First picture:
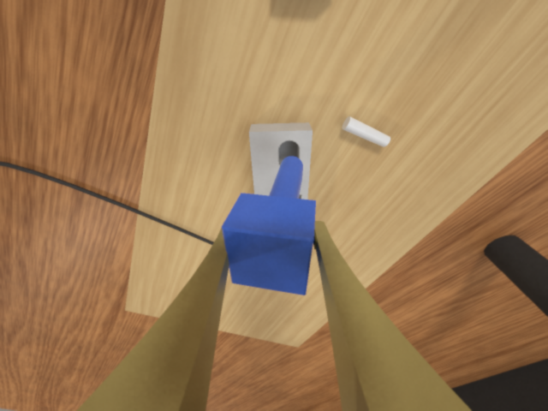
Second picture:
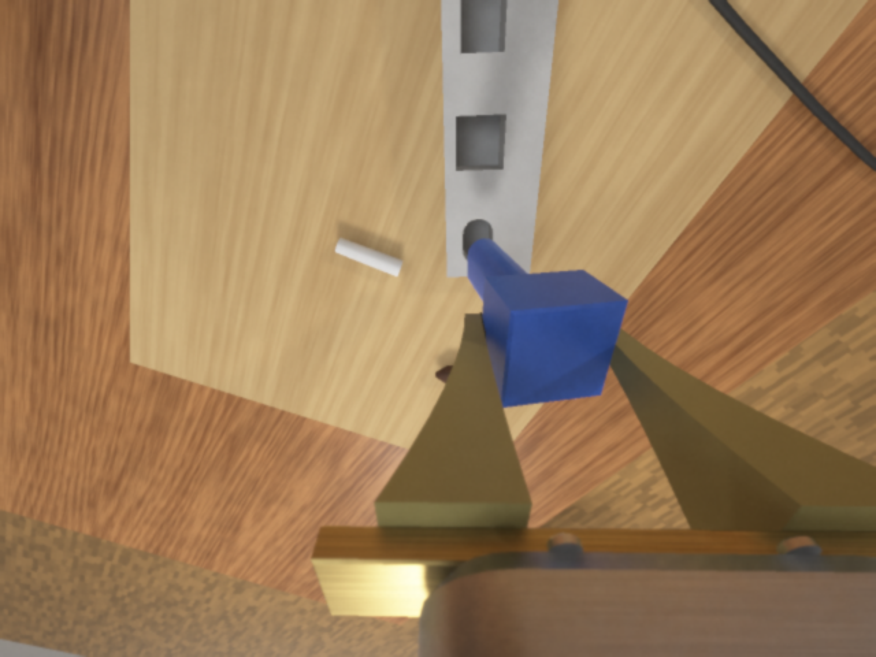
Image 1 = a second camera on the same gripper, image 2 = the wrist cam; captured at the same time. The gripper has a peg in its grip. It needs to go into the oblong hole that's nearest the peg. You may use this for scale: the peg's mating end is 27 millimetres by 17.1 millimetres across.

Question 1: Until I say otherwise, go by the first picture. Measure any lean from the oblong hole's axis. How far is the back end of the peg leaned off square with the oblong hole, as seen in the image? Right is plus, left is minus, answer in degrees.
-11°

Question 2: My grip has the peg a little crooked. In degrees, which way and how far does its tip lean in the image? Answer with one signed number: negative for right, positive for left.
-11°
